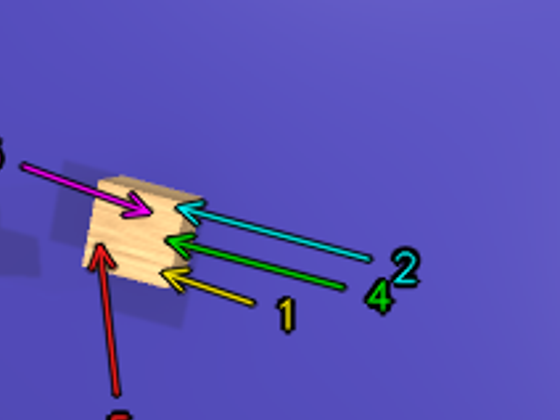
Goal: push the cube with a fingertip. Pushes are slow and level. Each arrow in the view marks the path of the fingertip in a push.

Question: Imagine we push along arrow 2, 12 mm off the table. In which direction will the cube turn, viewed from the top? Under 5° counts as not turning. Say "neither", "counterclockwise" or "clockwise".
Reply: counterclockwise
